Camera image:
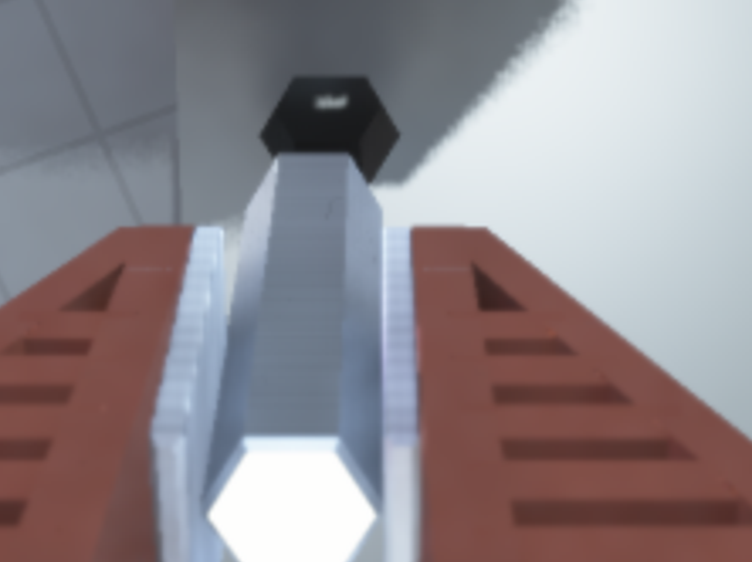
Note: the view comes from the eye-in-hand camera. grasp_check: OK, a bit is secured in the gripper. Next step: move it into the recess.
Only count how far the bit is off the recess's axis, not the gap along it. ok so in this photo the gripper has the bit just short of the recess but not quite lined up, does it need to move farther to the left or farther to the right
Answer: farther to the right
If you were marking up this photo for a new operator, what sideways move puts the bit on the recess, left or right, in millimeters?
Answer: Right, 1.4 mm
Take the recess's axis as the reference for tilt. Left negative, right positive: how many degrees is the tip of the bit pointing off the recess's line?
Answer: 2.5°
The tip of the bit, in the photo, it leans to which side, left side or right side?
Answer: right
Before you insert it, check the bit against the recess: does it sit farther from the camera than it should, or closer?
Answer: Farther
